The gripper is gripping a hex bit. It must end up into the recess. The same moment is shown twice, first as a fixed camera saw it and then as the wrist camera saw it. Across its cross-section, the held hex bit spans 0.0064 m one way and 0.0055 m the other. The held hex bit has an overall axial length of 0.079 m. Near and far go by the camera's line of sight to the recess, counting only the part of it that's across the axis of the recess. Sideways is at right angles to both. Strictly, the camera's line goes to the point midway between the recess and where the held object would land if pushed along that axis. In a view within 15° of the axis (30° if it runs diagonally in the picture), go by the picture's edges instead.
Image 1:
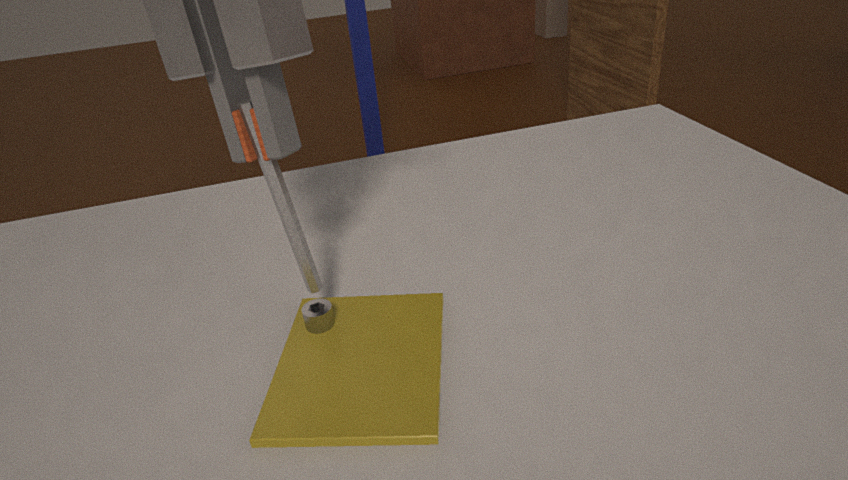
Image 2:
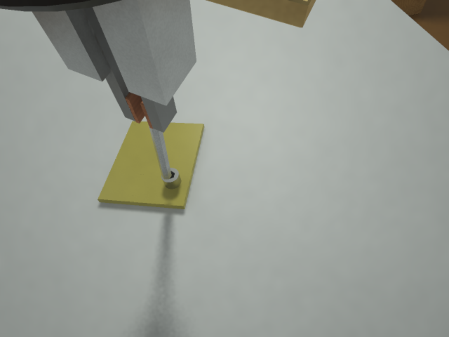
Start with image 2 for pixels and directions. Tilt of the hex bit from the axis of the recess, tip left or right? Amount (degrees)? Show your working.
Tip at [166, 176]
30 mm back along its center line: [160, 149]
If it were straight, that would be at [154, 146]
The difference has a component of 4.9 px right
At about 1.77 px/mm, that's 4.9 / 1.77 = 2.8 mm
Its rear end leans asin(2.8 / 30) = 5° that way, so its tip points left
Answer: Left, 5 degrees

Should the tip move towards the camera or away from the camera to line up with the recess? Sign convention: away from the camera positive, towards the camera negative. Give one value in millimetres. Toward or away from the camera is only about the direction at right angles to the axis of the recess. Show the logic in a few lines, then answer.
Image 2: tip at [166, 176], recess at [170, 175]
Image 1: tip at [315, 289], recess at [316, 307]
Let g be the gap along the axis, d the offset away from image 2's camera, and s the offset to the right in image 2
s ≈ -2.2 mm
In image 2 it looks 0.1 mm out along the axis: 0.62 g + 0.79 d + 0.01 s = 0.1
In image 1 it looks 7.1 mm out along the axis: 0.81 g - 0.57 d - 0.13 s = 7.1
Solving: g = 5.5 mm, d = -4.2 mm
Answer: +4.2

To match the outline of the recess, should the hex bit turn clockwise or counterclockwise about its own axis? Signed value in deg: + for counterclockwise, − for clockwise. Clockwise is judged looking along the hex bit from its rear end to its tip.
+17

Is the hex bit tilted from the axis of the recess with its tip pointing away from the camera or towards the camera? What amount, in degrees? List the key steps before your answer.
If it were straight, the hex bit would be seen about 38° from end-on
It's seen about 32° from end-on
Its rear end leans 38 - 32 = 6° towards the camera, so its tip points away from the camera
Answer: Away, 6 degrees

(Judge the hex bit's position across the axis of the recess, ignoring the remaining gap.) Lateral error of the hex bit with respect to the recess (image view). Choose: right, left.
Left

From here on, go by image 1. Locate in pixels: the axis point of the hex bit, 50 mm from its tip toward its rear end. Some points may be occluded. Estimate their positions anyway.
[274, 178]

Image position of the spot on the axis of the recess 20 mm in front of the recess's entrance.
[307, 266]

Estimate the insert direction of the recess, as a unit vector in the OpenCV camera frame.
[0.09, 0.85, 0.52]

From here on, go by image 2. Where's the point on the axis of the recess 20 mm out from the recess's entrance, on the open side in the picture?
[162, 156]

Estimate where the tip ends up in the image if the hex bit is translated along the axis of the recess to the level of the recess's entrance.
[168, 180]

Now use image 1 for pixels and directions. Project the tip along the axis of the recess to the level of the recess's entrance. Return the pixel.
[318, 300]
